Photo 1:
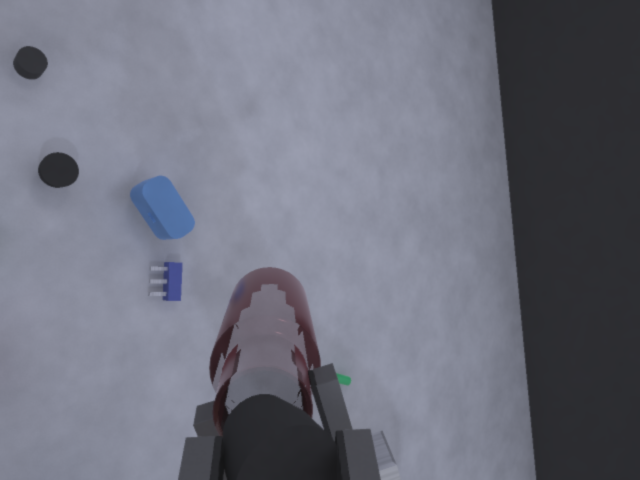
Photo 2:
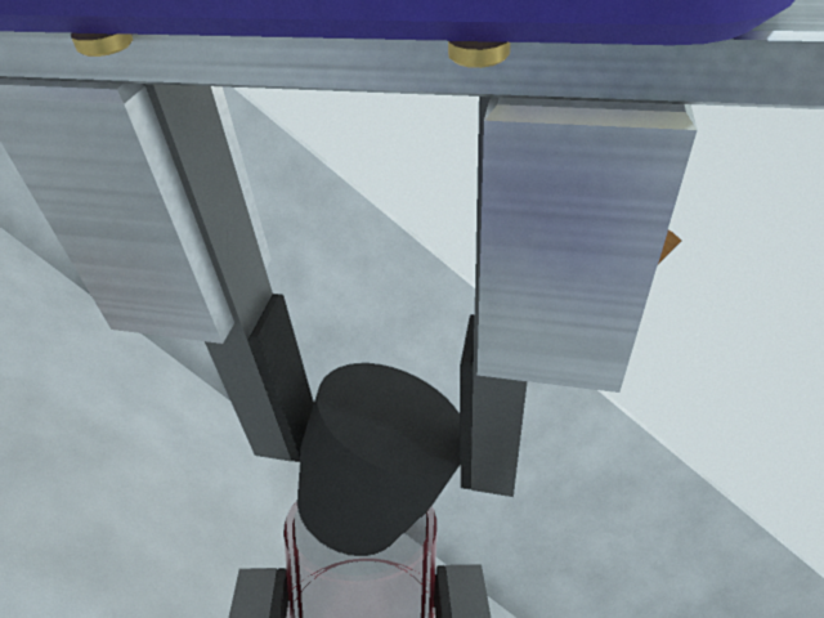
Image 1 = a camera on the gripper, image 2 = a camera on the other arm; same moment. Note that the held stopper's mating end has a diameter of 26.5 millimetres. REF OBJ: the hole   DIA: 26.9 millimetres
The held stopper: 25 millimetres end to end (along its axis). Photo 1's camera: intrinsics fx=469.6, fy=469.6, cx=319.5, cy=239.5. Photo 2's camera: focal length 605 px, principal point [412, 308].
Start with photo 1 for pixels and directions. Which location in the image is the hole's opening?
[263, 412]
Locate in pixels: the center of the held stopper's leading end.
[257, 427]
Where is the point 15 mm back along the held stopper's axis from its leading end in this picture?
[275, 456]
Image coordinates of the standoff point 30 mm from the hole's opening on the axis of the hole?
[259, 478]
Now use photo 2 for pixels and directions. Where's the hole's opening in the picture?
[361, 520]
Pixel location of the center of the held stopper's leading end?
[349, 508]
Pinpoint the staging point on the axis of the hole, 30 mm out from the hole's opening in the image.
[359, 389]
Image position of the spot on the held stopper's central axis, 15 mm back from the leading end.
[376, 453]
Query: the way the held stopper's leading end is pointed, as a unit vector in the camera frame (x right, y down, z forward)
[-0.36, 0.82, 0.45]
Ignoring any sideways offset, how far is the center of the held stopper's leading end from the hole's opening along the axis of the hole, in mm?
4.5 mm
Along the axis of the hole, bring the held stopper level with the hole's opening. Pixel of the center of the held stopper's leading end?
[350, 527]
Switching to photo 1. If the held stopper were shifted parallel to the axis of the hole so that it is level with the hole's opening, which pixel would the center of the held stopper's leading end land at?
[258, 419]
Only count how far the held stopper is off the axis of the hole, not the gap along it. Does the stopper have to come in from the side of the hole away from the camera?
Yes
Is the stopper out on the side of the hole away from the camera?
Yes
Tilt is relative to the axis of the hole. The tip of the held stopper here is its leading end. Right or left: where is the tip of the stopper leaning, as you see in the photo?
left
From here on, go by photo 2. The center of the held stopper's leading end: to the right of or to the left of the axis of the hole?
left
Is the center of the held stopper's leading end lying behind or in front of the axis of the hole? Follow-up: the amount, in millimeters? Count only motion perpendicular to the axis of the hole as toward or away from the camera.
1.5 mm in front
